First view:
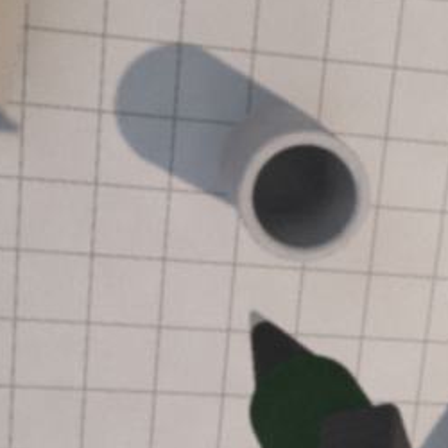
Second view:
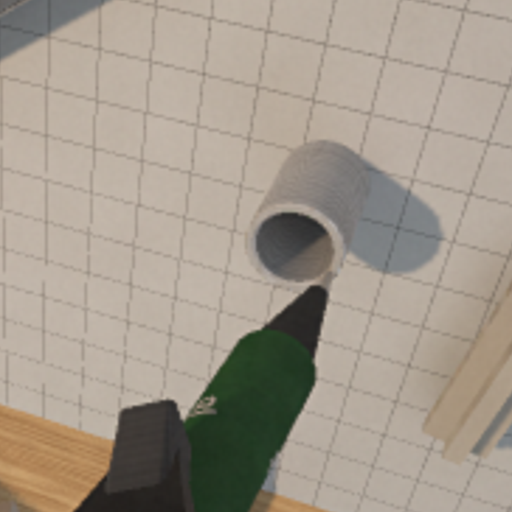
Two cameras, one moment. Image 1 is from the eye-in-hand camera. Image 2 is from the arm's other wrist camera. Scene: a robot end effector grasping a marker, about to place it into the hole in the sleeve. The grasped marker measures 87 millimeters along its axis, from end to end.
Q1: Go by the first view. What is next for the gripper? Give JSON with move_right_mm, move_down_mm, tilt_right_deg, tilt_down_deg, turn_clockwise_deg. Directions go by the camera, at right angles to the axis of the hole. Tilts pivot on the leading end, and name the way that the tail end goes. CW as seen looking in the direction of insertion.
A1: {"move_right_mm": 11.9, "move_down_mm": -11.7, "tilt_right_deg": -4, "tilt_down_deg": -4, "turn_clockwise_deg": 0}
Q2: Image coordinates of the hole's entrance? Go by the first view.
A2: (305, 197)
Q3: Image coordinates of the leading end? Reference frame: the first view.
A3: (253, 314)
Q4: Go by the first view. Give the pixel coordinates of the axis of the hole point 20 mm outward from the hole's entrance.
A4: (326, 223)
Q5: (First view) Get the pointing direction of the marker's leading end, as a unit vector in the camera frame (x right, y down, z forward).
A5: [-0.29, -0.37, 0.88]
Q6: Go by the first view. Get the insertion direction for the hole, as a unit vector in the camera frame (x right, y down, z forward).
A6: [-0.22, -0.30, 0.93]
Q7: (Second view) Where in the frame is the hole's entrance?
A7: (293, 249)
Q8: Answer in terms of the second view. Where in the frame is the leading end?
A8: (329, 274)
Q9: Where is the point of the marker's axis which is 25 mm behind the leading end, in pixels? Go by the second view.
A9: (288, 343)
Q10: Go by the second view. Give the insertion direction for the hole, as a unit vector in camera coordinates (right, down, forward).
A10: [0.33, -0.59, 0.73]
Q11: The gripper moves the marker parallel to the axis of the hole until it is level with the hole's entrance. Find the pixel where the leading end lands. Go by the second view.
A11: (354, 209)
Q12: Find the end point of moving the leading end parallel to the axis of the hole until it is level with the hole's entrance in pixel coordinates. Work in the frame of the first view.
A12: (234, 271)
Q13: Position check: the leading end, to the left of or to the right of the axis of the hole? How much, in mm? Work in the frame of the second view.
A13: 8.4 mm right
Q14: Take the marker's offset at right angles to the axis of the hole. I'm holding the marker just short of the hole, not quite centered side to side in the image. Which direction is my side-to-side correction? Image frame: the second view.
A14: Leftward.
